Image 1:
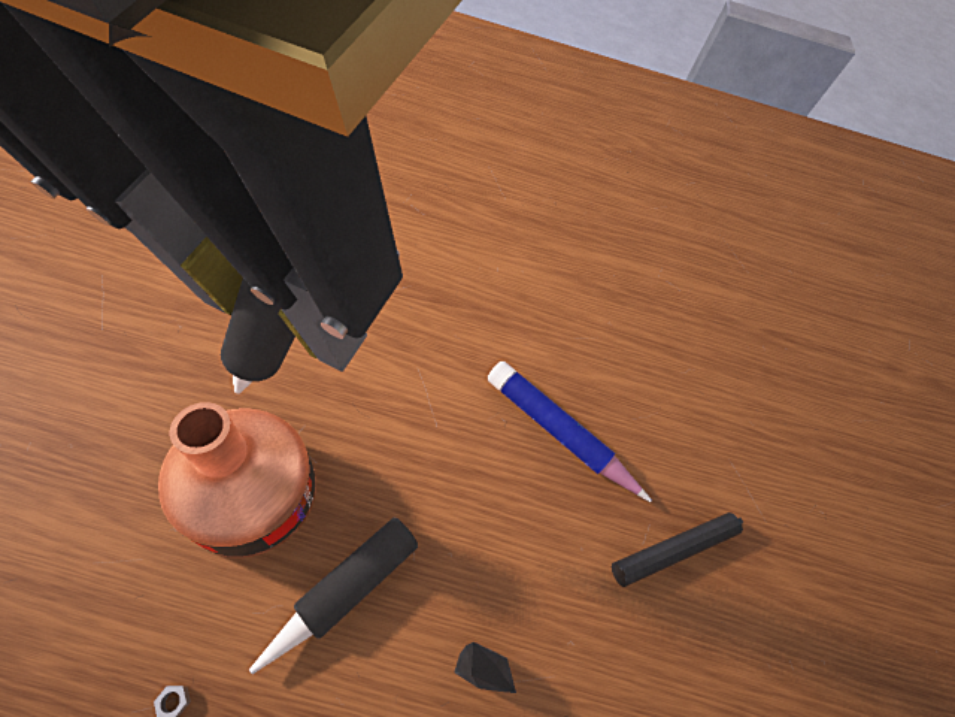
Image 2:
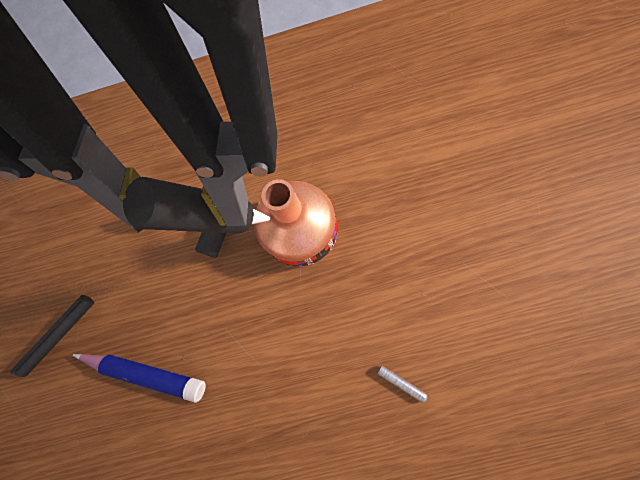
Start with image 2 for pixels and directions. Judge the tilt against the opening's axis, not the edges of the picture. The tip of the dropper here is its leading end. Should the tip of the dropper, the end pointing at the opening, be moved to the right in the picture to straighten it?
No
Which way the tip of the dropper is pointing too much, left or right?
It points too much to the right.
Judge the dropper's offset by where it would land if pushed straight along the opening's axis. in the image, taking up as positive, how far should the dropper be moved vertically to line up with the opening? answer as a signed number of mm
+15.1 mm
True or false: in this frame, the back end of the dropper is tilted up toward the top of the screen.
False
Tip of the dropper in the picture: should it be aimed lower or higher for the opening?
lower
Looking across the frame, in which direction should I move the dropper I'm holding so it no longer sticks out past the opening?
To the right.
